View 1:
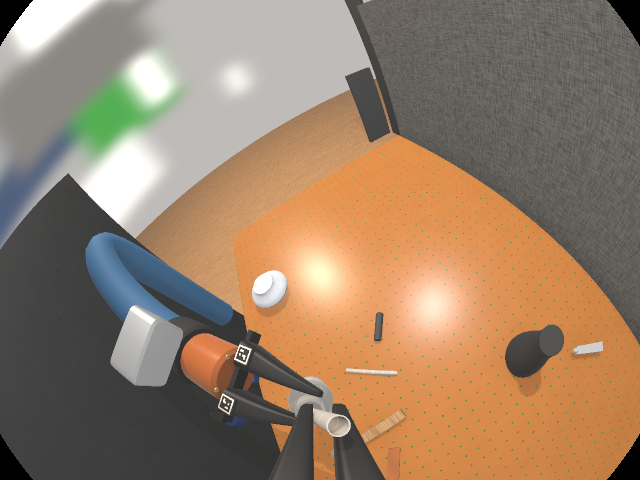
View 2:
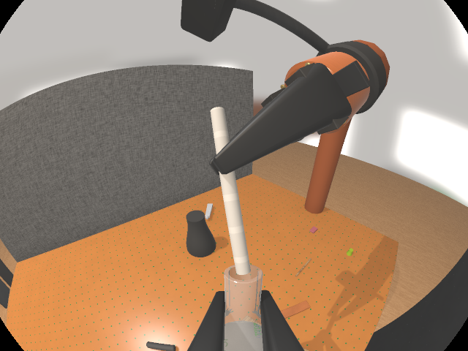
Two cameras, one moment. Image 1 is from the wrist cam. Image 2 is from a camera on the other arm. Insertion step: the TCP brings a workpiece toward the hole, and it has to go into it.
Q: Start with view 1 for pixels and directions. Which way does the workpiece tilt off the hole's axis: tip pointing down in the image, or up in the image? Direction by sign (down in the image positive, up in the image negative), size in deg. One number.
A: 8
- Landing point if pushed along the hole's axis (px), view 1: (308, 411)
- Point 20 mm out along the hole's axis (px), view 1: (310, 418)
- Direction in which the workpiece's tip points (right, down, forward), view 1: [-0.15, 0.62, 0.77]
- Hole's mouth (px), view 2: (243, 272)
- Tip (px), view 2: (243, 271)
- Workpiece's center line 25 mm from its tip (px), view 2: (236, 229)
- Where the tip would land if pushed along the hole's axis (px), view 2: (243, 273)
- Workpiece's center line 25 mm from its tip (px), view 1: (312, 414)
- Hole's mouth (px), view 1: (310, 412)
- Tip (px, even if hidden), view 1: (308, 412)
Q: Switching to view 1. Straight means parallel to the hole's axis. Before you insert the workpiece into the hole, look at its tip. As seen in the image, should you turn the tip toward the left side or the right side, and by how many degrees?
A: The right side, 7 degrees
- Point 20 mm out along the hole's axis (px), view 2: (244, 240)
